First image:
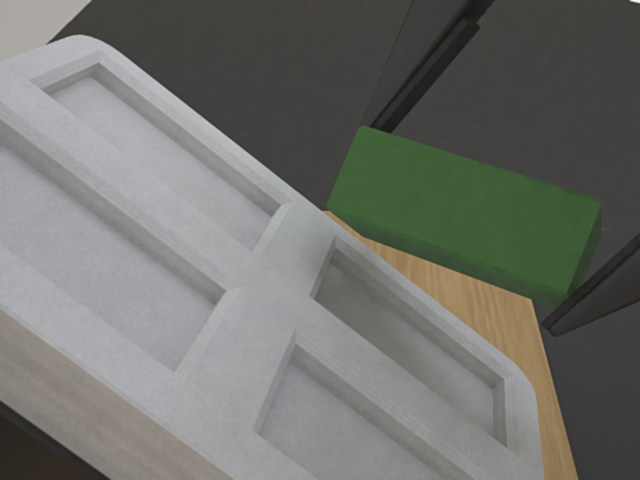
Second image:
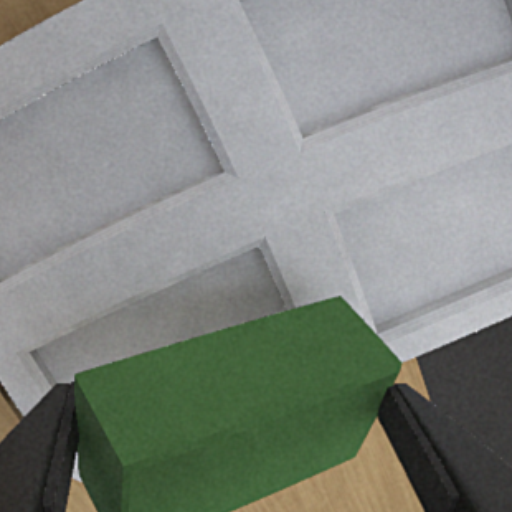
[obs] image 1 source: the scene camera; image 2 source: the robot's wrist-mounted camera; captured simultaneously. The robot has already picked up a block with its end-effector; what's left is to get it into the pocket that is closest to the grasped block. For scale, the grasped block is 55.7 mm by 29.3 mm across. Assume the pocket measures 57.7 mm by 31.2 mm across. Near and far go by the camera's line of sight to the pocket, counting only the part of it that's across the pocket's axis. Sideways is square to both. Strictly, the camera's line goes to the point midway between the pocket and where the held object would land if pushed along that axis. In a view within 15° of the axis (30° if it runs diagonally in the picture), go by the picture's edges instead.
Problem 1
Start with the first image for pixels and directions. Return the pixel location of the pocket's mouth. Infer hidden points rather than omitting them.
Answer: (421, 339)

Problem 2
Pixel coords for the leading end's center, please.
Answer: (449, 262)

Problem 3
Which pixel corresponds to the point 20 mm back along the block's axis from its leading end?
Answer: (481, 183)

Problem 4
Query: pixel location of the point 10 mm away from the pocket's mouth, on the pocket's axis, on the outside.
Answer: (448, 312)

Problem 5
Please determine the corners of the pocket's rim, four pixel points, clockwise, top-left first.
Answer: (340, 242), (509, 374), (513, 447), (317, 297)

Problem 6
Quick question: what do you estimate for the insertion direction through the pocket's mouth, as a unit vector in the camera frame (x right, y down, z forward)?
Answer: [-0.59, 0.69, 0.42]

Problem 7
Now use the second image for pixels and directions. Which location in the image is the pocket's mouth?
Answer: (170, 360)

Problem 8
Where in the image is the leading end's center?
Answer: (208, 381)

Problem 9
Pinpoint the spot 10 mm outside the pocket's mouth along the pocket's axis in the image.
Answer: (170, 381)

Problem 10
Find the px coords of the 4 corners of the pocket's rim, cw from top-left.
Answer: (27, 355), (260, 248), (310, 366), (93, 456)

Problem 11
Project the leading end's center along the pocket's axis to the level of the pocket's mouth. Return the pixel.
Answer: (202, 336)

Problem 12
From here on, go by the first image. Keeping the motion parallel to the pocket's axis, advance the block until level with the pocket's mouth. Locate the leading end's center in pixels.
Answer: (392, 321)

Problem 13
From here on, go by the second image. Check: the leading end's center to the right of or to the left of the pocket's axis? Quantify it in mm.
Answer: right, 8 mm

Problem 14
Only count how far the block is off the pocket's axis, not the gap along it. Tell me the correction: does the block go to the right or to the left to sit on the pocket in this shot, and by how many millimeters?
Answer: To the left, 8 millimeters

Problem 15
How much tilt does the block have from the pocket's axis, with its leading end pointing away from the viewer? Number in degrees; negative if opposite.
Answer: -24.3

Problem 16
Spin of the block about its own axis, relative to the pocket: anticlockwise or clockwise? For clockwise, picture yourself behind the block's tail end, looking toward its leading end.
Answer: clockwise

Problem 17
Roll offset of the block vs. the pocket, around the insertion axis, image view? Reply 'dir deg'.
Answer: cw 25.8

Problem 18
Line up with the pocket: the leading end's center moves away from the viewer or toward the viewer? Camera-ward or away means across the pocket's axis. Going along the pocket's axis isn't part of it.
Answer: away

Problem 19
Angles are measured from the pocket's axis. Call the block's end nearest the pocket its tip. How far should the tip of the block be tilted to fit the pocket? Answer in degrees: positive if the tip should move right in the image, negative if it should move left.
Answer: +24.6°

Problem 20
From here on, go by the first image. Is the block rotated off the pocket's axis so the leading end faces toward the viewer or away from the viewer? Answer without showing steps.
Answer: toward

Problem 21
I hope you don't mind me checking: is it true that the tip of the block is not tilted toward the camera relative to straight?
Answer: No

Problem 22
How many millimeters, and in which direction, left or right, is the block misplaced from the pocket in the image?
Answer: 8 mm, left

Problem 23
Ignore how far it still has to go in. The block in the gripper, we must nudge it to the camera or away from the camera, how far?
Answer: Away from the camera, 5 mm.

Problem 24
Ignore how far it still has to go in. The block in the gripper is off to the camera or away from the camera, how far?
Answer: To the camera, 5 mm.
